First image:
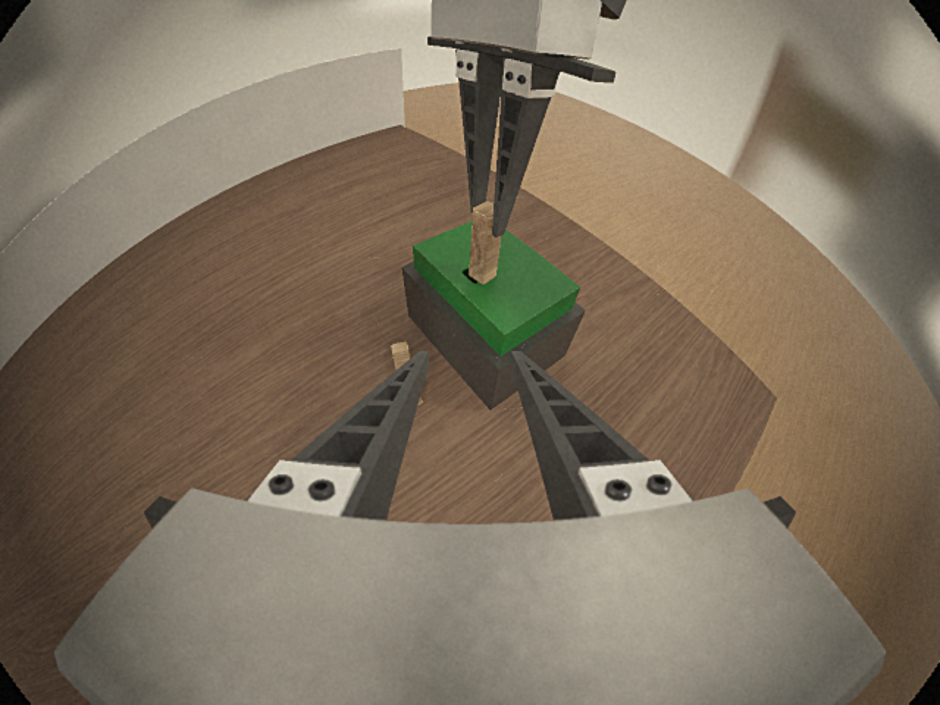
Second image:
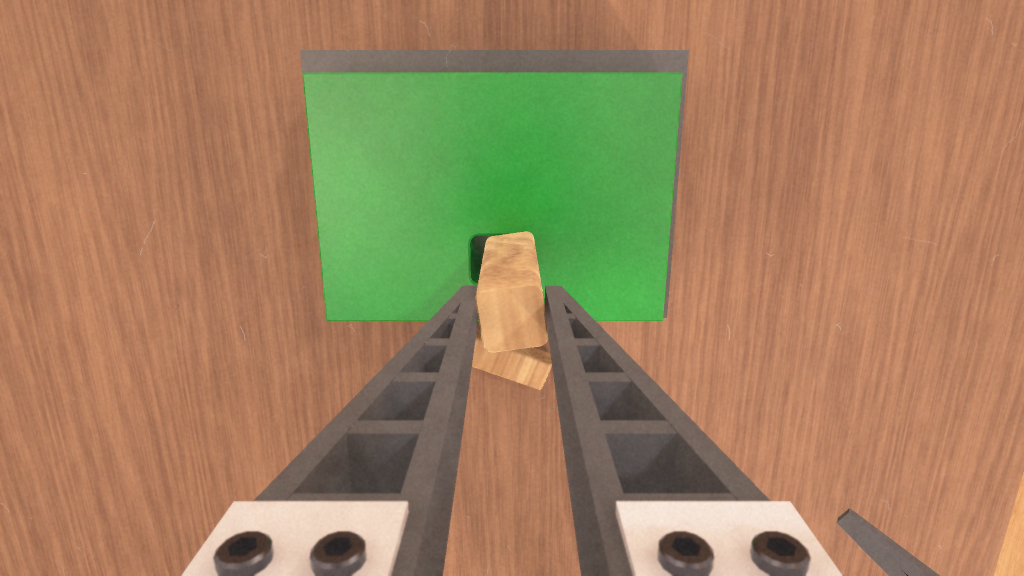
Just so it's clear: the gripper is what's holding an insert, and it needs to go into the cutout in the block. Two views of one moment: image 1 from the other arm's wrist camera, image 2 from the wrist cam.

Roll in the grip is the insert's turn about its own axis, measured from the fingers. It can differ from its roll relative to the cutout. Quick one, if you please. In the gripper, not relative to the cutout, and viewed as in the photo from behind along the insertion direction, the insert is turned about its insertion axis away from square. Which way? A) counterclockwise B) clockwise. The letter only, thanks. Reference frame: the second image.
A

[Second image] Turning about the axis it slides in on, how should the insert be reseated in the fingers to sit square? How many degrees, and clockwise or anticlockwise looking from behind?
8.1 degrees clockwise

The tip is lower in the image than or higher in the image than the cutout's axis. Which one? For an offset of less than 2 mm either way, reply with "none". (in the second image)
none

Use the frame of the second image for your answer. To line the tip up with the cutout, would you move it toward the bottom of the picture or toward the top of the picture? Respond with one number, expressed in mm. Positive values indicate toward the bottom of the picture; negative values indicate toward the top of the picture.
1.5

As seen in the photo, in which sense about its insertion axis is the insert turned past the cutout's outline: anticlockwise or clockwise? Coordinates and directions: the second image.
anticlockwise

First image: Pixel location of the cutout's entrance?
(476, 273)

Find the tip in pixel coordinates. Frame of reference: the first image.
(482, 274)

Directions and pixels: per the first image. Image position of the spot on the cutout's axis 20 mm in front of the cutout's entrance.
(477, 252)

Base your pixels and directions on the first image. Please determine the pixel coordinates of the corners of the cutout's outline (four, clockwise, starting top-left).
(461, 271), (478, 263), (491, 274), (474, 283)

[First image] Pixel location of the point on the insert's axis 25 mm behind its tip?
(485, 248)

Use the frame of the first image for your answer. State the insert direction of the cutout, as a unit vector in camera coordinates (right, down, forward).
[-0.04, 0.56, 0.83]

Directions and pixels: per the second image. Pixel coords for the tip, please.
(512, 257)

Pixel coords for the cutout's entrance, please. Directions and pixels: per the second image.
(495, 260)

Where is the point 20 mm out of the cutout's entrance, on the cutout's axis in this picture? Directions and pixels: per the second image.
(493, 277)

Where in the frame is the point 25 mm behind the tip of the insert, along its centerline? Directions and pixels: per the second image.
(512, 279)

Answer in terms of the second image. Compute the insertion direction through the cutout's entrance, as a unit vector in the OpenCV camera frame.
[0.00, -0.30, 0.95]

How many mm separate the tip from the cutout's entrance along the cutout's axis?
1.5 mm

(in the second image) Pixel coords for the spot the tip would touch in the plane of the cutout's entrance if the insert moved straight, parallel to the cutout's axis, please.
(512, 255)

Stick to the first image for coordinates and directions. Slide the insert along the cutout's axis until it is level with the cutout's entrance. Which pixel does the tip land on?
(482, 276)

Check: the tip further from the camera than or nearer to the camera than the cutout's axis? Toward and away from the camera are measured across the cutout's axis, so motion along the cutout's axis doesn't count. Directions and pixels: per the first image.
Nearer

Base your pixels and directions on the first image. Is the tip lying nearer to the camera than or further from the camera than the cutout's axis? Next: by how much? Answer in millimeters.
3.0 mm nearer

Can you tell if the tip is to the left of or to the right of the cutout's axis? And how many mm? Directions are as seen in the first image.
4.7 mm right

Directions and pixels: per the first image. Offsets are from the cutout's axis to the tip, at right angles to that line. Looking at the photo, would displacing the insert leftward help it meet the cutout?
Yes
